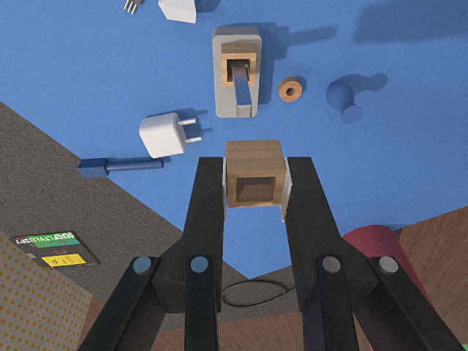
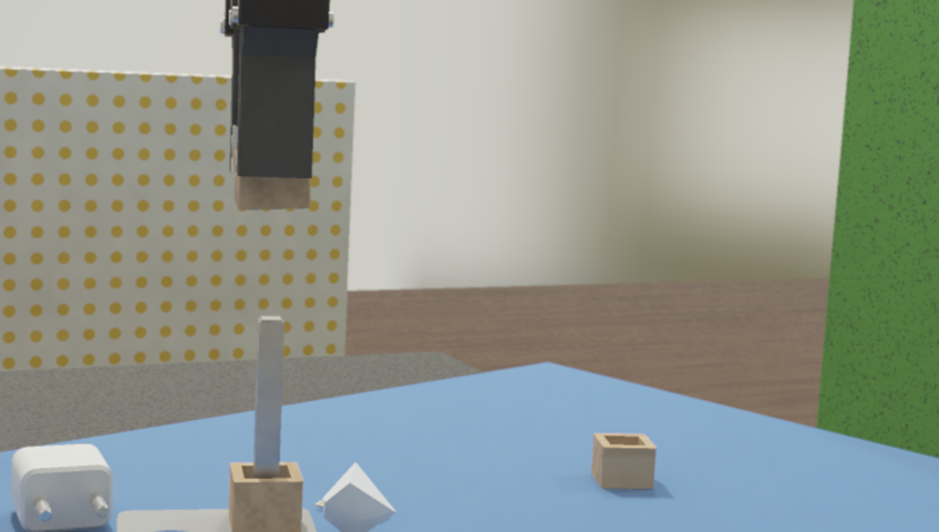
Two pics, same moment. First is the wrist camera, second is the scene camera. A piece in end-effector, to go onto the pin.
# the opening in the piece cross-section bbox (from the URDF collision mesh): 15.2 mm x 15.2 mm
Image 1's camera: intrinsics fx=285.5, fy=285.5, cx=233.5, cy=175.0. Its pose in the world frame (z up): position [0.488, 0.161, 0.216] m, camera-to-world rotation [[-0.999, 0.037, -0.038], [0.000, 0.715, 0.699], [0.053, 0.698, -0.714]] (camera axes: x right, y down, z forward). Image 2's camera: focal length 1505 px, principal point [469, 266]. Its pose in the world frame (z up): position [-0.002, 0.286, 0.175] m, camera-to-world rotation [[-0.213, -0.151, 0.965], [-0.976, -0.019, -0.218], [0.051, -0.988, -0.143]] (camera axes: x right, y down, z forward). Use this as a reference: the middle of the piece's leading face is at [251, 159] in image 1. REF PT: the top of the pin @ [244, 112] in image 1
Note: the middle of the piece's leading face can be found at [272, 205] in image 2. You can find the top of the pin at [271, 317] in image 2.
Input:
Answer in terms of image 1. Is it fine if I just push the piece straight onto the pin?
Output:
Not yet. Tilt the piece's back end 3.0° to the near side, pivoting on its leading end. Then slide it straight on.
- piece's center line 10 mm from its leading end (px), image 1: [253, 176]
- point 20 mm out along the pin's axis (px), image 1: [248, 135]
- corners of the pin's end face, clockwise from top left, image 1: [239, 108], [250, 107], [250, 117], [239, 117]
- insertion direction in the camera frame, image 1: [-0.05, -0.70, 0.71]
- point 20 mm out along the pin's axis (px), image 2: [273, 256]
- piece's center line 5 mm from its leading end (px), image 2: [272, 189]
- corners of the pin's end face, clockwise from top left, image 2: [261, 316], [279, 316], [281, 319], [262, 319]
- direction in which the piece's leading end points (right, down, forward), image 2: [0.00, 0.99, 0.16]
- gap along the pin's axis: 36.3 mm
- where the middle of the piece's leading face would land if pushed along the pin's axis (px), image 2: [268, 317]
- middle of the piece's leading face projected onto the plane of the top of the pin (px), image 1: [244, 114]
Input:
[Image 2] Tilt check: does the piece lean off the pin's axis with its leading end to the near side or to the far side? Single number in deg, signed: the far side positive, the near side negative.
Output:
0.3
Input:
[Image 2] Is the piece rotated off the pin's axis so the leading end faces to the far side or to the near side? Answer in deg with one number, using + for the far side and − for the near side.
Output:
0.3
